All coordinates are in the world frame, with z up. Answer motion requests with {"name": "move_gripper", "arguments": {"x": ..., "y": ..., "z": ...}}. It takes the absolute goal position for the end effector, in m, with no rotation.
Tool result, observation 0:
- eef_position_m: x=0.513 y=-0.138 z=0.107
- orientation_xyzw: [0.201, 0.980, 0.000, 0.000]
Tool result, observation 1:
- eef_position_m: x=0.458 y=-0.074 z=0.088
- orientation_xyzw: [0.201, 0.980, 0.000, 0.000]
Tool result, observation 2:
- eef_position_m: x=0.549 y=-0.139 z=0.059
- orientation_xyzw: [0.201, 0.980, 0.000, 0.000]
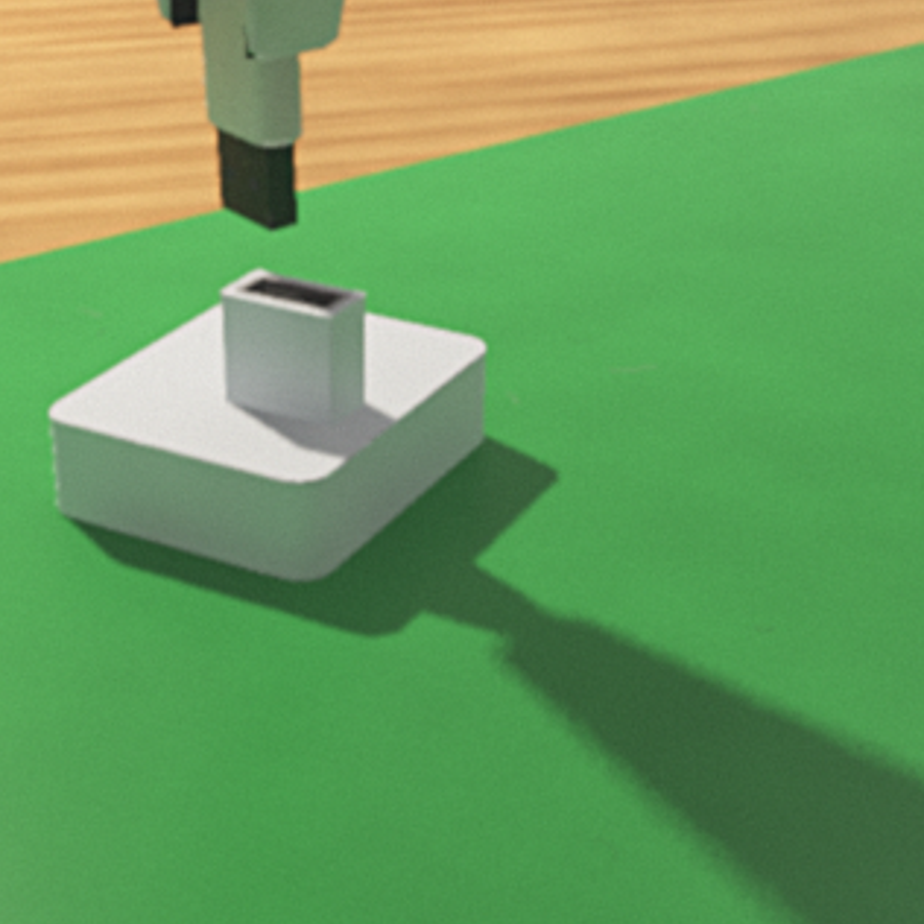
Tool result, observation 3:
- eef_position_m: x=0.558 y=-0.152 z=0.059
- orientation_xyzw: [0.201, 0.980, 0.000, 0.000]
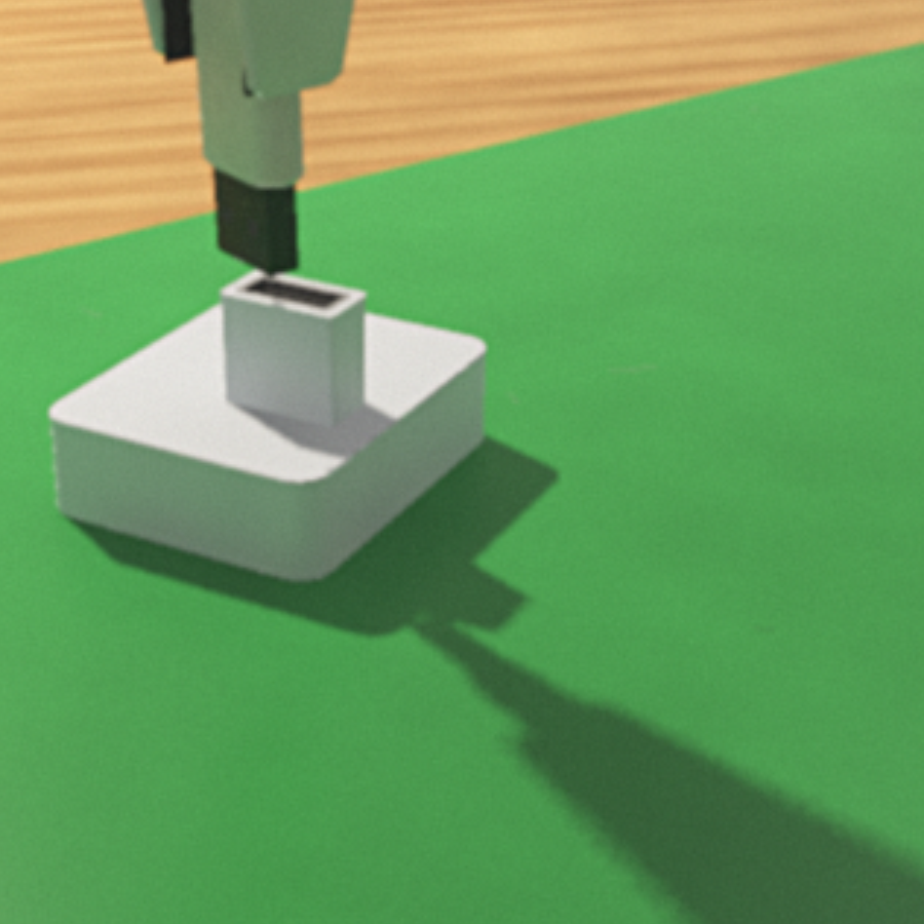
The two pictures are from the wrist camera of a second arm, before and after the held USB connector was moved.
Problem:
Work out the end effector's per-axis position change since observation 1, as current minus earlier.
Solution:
x=0.100 y=-0.078 z=-0.029
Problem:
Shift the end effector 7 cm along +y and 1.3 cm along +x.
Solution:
{"name": "move_gripper", "arguments": {"x": 0.571, "y": -0.082, "z": 0.059}}
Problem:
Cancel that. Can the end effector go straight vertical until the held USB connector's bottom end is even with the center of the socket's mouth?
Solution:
{"name": "move_gripper", "arguments": {"x": 0.558, "y": -0.152, "z": 0.053}}
